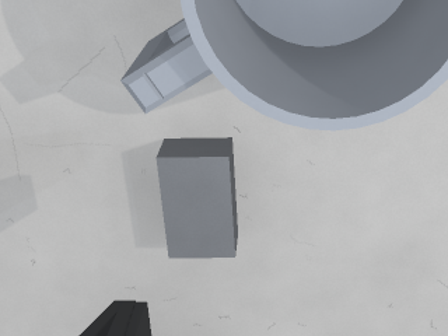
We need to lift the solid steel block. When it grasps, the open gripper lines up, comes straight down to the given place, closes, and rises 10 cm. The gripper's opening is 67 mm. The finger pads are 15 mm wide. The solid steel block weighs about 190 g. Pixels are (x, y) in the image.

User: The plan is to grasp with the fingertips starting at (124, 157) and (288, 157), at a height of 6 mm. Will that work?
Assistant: Yes
